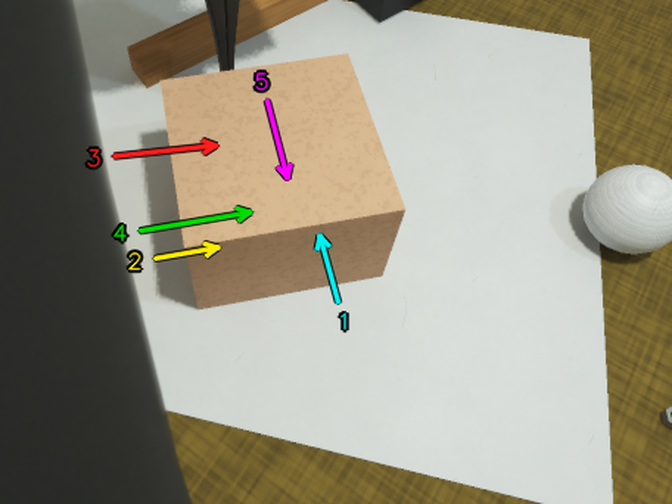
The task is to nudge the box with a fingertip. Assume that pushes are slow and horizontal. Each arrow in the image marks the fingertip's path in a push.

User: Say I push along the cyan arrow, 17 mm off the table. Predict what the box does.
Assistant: It slides, and turns counterclockwise by about 10° (seen from above).
